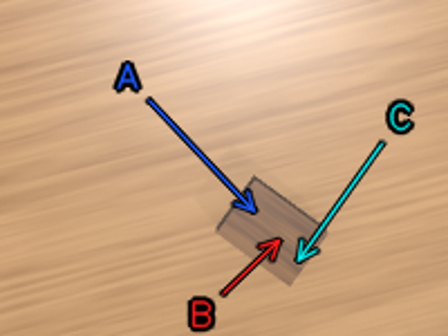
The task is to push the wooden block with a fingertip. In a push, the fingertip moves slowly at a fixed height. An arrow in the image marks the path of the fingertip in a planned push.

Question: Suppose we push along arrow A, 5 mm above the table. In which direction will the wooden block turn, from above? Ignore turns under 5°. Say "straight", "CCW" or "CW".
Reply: straight
